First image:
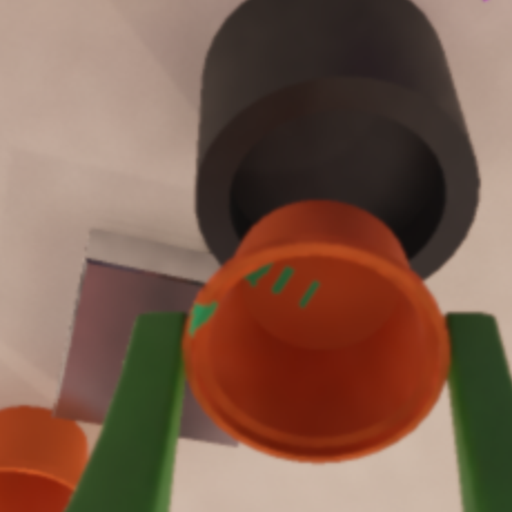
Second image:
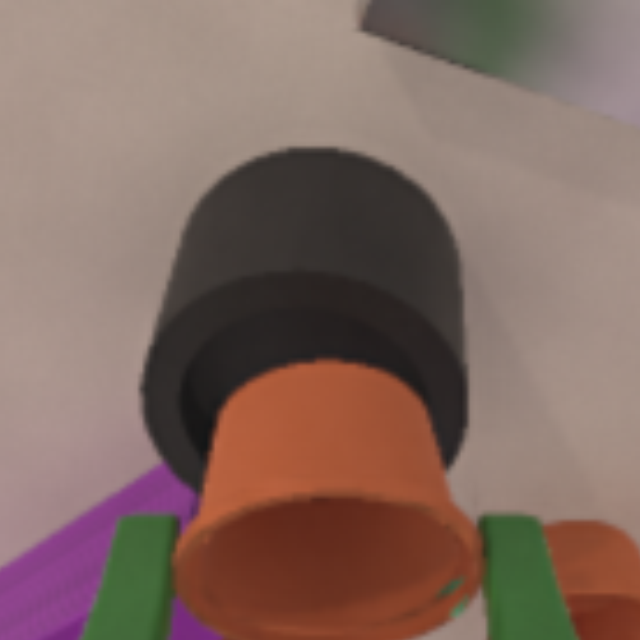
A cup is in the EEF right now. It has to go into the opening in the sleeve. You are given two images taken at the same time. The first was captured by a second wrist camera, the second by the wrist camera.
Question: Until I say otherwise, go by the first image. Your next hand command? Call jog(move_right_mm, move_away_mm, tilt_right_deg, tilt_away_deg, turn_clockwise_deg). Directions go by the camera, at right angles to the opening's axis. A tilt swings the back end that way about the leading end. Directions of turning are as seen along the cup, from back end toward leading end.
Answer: jog(3.2, -4.6, 4, 12, 0)
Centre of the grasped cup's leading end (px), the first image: (320,279)
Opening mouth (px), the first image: (337,204)
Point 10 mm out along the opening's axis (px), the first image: (343,252)
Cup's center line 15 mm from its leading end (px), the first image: (316,343)
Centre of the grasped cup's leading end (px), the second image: (323,434)
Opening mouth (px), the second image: (304,414)
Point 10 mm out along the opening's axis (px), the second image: (298,469)
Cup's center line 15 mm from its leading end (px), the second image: (328,549)
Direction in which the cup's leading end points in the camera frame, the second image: [-0.04, -0.82, 0.56]
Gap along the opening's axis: 9.6 mm
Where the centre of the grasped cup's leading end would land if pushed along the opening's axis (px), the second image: (328,381)
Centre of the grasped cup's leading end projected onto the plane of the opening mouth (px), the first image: (317,233)
